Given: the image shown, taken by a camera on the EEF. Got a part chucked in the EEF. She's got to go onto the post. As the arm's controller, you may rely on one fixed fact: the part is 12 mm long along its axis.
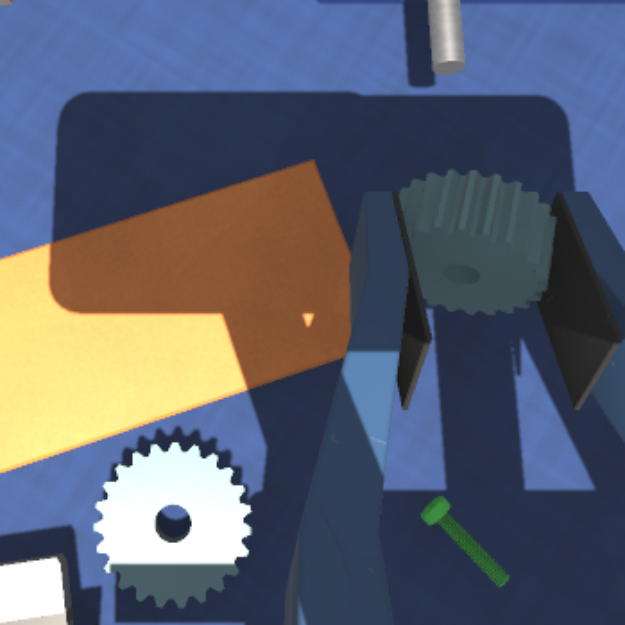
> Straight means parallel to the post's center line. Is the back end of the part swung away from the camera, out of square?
No

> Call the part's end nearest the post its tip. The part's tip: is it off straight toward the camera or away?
Away, by 20°.

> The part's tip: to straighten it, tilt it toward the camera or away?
Toward, by 20°.

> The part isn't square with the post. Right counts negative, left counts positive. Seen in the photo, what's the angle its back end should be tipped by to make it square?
-13°

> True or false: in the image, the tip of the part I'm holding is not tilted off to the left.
True

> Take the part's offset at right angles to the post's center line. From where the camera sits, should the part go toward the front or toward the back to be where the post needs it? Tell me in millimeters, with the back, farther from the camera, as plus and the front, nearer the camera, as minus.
-1.2 mm

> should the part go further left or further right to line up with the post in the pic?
further left

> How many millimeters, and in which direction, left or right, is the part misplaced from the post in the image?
2.0 mm, right
